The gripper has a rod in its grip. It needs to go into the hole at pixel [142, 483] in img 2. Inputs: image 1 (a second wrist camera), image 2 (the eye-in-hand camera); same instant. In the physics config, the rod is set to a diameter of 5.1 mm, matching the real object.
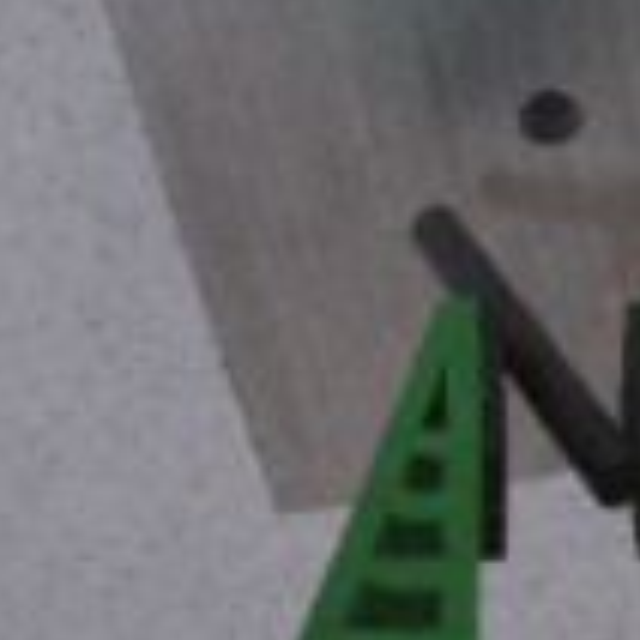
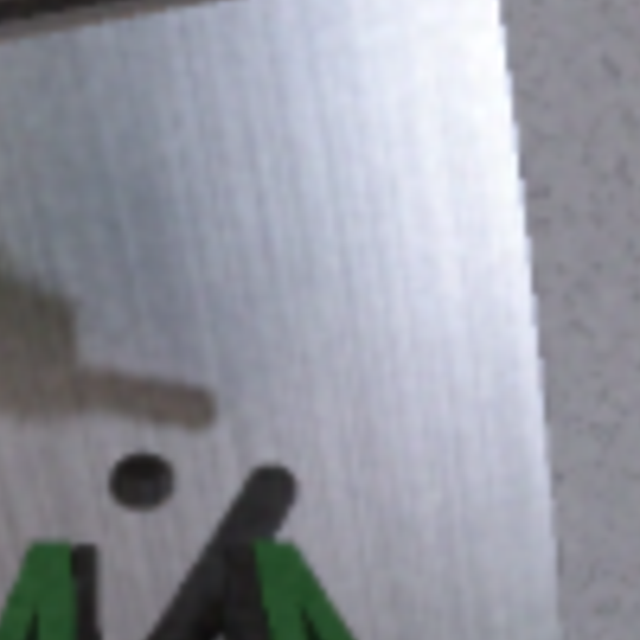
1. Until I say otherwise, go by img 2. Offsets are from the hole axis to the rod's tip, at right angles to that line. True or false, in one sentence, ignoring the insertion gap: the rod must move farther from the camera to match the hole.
True, it must move farther from the camera.
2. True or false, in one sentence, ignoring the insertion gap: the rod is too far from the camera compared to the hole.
False, it is not too far from the camera.
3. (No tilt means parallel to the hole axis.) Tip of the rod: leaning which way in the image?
Right
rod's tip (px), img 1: [434, 228]
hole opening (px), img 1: [550, 120]
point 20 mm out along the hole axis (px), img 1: [559, 224]
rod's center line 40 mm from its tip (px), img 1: [613, 471]
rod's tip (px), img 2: [272, 487]
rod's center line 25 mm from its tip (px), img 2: [189, 627]
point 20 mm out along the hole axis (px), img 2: [150, 589]
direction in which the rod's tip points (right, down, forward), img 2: [0.37, -0.35, 0.86]
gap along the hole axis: 11.5 mm
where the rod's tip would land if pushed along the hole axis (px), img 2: [260, 431]
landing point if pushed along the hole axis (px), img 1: [436, 169]
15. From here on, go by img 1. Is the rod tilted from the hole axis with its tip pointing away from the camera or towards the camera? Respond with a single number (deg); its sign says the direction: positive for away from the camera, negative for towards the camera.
0
